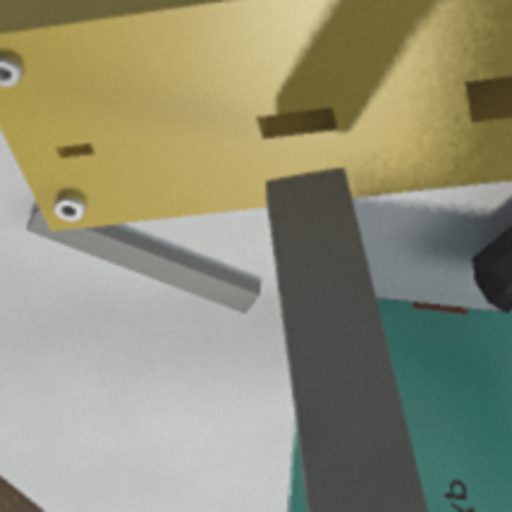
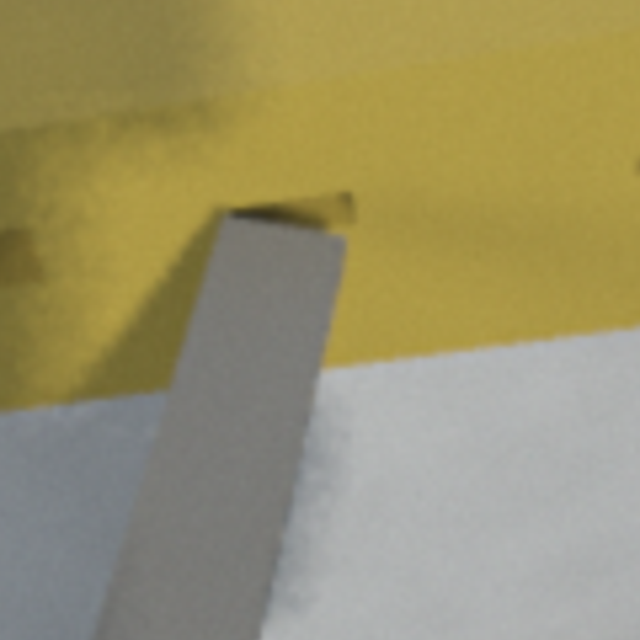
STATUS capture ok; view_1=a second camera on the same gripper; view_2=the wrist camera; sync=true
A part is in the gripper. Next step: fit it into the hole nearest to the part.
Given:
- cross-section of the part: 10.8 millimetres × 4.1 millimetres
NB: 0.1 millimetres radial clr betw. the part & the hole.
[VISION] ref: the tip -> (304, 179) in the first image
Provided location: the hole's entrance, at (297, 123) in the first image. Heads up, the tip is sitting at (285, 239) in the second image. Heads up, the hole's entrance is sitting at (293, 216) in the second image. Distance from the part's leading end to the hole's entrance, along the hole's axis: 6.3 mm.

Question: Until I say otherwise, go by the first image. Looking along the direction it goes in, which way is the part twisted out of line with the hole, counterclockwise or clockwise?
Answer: It's twisted 11.8° clockwise out of line.
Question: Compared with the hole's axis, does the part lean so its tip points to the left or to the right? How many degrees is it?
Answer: Left, 14.5 degrees
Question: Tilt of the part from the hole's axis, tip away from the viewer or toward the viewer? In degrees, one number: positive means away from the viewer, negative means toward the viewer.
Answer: -3.6
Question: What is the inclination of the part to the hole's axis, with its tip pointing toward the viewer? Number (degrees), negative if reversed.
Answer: 3.6
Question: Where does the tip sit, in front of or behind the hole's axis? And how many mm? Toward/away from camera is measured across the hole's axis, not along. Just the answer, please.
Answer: Behind, 3.3 mm
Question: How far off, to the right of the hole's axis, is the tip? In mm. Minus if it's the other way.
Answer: 1.8
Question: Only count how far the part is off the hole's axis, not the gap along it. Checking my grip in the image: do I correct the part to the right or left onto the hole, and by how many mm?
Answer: Left, 1.8 mm
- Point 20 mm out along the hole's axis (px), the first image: (281, 258)
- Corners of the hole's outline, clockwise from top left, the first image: (255, 116), (332, 107), (338, 130), (262, 139)
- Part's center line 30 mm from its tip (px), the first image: (354, 445)
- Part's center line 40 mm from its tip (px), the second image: (189, 593)
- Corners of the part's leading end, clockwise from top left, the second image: (233, 218), (340, 236), (336, 259), (231, 241)
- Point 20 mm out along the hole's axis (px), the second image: (311, 385)
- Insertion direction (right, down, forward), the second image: [0.00, -0.74, 0.67]
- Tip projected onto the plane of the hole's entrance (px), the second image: (280, 189)
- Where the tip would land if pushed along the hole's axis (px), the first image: (308, 142)
